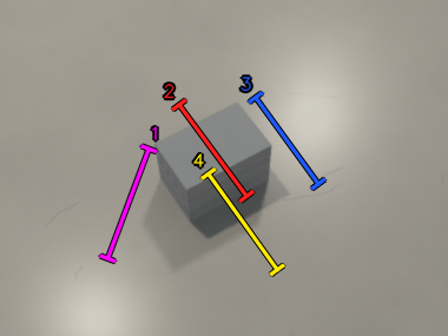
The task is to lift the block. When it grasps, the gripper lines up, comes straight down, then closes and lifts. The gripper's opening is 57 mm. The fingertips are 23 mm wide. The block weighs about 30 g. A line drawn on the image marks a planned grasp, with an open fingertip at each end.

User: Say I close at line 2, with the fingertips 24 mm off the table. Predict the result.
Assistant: It's held firmly, and lifts cleanly.
